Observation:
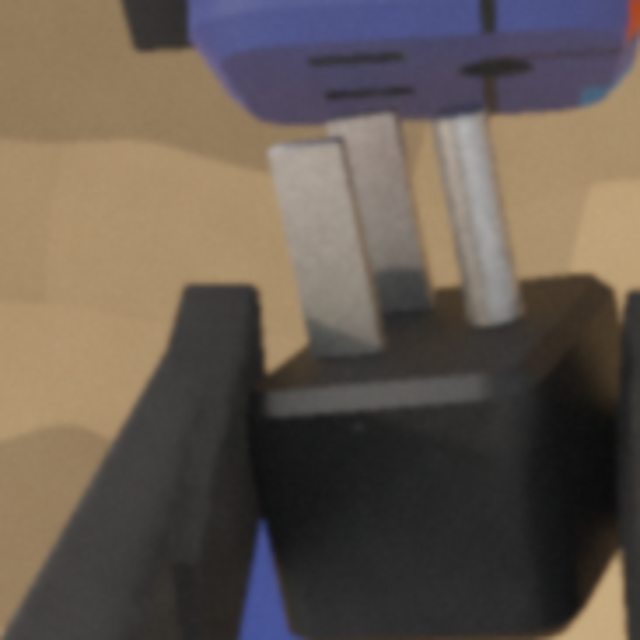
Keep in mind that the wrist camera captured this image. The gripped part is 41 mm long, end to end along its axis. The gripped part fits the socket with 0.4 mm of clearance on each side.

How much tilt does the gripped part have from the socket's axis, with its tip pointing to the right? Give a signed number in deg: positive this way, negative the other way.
-8

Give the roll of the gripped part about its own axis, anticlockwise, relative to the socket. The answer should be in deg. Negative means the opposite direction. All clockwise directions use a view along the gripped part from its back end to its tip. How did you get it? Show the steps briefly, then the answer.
Across its tip, its midline runs from [301, 130] to [483, 104]
Matched to the socket, that would run from [294, 136] to [488, 99]
So it's rolled about 19° anticlockwise
So: 19

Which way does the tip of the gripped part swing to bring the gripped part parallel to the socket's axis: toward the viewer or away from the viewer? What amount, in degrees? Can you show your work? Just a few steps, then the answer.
If it were straight, the gripped part would be seen about 78° from end-on
It's seen about 97° from end-on
Its back end leans 97 - 78 = 19° away from the viewer, so its tip points toward the viewer
So: away, 19°
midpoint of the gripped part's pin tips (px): [390, 118]
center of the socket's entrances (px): [425, 73]
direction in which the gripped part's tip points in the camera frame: [-0.19, -0.95, -0.23]
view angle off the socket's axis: 77°
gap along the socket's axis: 3.6 mm
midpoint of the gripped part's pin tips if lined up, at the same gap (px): [427, 115]
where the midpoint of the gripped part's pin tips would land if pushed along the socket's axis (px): [388, 75]
